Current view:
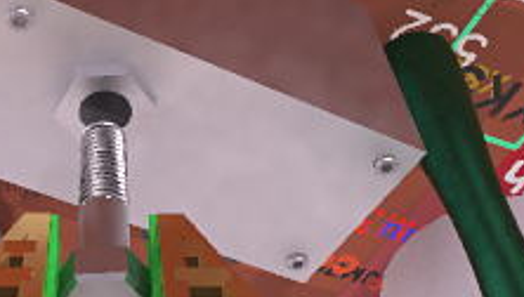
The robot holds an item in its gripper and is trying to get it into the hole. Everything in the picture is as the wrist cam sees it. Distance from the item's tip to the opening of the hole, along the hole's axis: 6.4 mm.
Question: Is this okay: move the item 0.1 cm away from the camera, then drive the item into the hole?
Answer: Not yet. That move goes the wrong way. Shift the item 0.1 cm towards the camera. Then push it straight in.
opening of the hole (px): (105, 112)
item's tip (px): (103, 138)
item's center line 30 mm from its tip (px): (103, 271)
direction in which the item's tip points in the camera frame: [0.00, -0.63, 0.77]
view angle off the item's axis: 40 degrees
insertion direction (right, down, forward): [0.00, -0.64, 0.77]
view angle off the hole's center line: 38 degrees
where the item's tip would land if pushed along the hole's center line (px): (103, 114)
